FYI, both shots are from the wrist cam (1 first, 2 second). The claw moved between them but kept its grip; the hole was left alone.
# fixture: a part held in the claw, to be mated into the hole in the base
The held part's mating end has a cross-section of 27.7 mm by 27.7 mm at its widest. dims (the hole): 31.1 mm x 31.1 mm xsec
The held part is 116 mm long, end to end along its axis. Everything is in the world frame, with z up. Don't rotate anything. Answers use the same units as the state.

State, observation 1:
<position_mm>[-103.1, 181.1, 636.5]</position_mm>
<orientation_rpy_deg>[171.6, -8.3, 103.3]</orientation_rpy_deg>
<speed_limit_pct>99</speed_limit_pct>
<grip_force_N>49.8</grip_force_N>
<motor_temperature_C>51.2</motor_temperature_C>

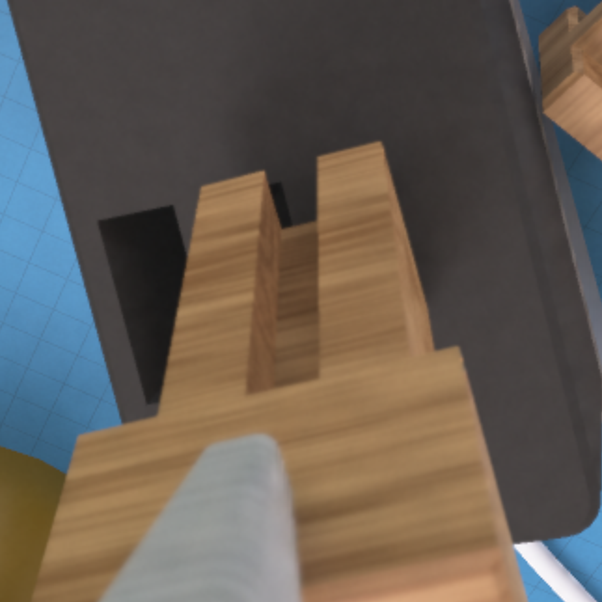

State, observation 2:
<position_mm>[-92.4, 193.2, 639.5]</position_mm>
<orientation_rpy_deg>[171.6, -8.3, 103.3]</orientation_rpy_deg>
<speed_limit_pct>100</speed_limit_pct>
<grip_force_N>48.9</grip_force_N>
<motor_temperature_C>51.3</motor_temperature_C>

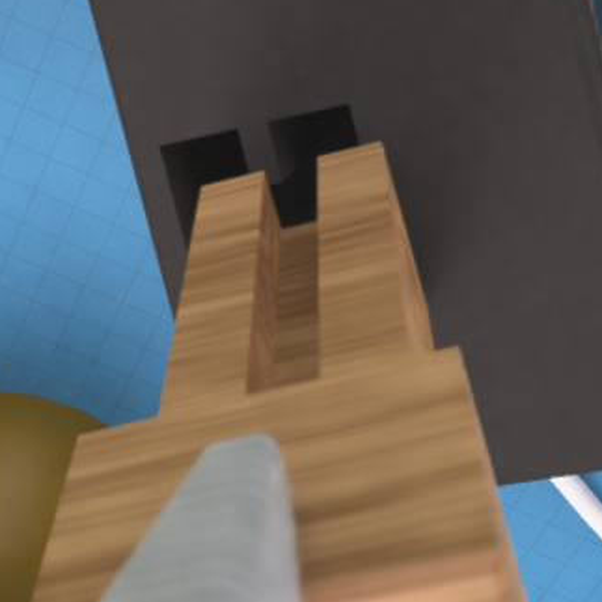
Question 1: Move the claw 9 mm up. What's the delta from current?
[0.0, 0.0, 9.0]
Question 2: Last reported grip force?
48.9 N
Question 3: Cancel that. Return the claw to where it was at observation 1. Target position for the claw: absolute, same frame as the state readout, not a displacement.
[-103.1, 181.1, 636.5]
